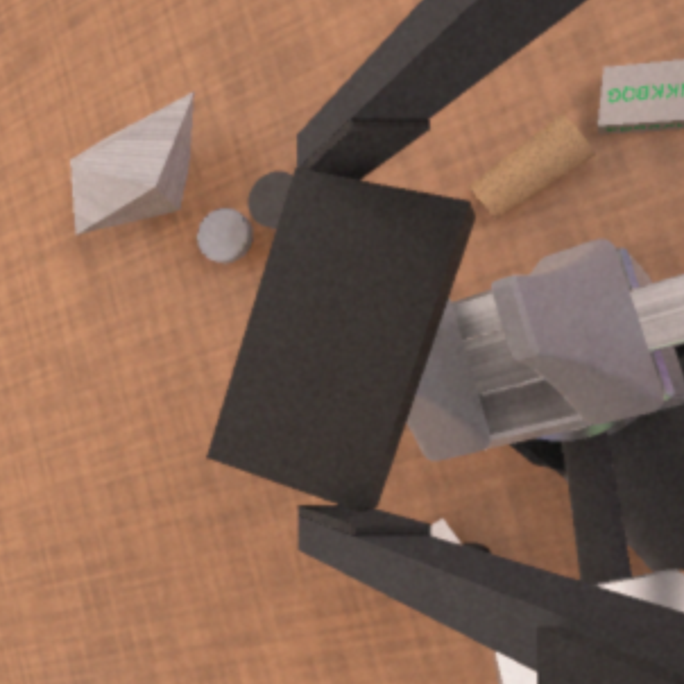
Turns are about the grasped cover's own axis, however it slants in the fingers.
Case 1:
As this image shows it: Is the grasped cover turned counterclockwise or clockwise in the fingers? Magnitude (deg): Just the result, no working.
18° clockwise
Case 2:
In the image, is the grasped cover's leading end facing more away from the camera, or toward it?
Away
